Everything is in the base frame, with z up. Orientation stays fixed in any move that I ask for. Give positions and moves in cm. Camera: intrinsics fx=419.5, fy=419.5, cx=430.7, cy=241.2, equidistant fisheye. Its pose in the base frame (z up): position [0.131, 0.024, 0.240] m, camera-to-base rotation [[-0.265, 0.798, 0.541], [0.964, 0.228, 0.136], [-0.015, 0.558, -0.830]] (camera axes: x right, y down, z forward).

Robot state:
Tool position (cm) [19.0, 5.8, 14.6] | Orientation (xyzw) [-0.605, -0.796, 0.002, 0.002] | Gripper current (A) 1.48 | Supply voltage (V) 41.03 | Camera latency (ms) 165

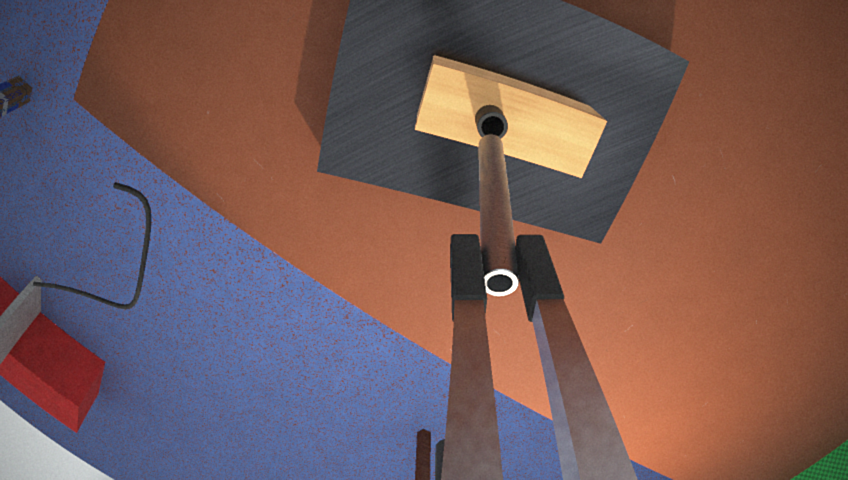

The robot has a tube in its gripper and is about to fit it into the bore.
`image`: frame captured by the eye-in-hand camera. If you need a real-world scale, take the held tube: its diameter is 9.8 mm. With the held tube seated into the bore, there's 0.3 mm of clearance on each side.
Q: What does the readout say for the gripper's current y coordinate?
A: 5.8 cm
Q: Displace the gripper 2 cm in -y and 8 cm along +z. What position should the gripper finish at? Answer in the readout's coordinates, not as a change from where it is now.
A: [19.0, 3.8, 22.6]
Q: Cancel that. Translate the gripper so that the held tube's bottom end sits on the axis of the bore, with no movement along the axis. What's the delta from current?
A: [-0.2, 0.3, 0.0]
